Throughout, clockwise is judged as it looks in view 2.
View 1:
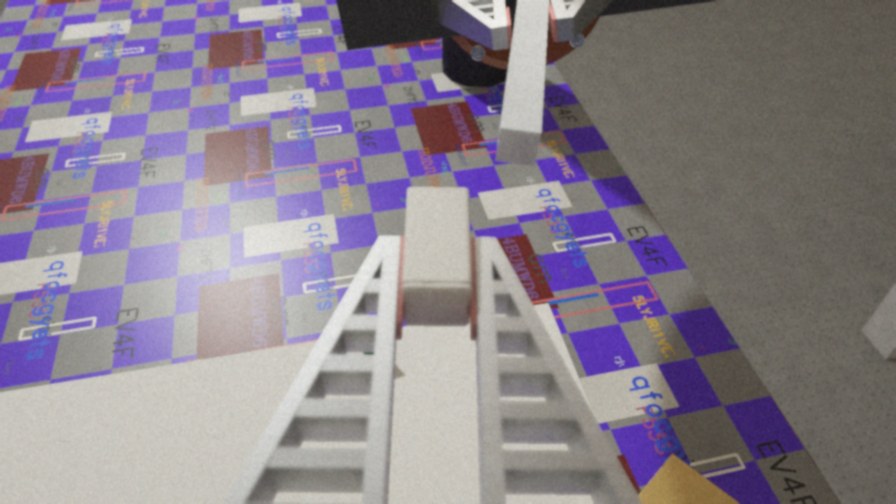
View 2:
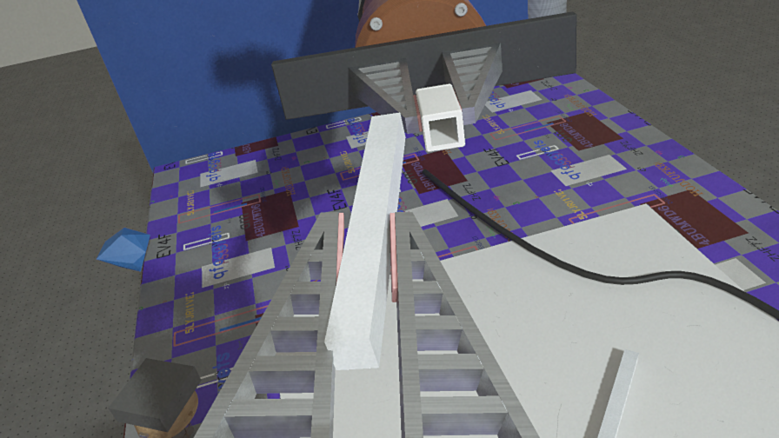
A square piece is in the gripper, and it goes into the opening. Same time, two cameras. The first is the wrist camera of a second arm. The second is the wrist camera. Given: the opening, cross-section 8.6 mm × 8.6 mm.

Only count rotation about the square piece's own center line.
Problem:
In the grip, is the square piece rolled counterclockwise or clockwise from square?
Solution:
Counterclockwise
